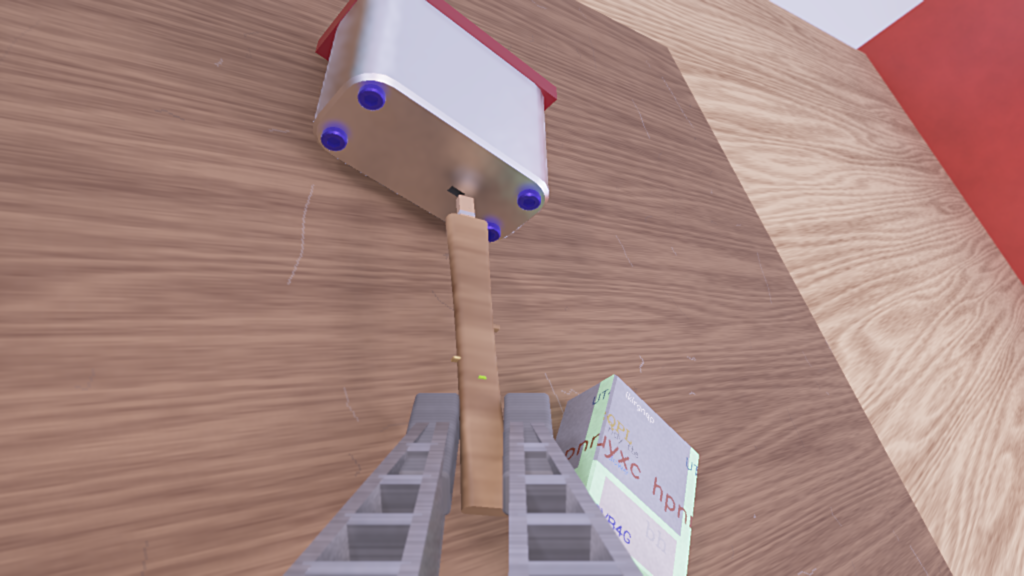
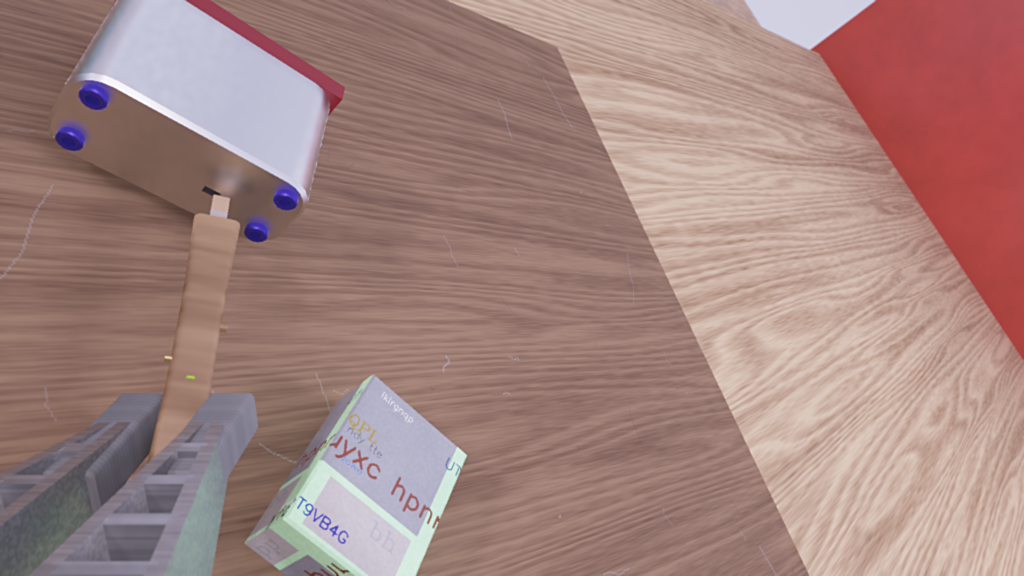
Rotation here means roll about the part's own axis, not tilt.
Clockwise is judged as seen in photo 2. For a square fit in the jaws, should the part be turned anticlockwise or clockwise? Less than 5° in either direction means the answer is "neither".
anticlockwise

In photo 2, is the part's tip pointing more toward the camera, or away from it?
away

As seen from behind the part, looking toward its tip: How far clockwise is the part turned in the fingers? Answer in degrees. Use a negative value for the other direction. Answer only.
+25

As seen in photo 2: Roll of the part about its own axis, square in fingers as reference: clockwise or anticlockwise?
clockwise
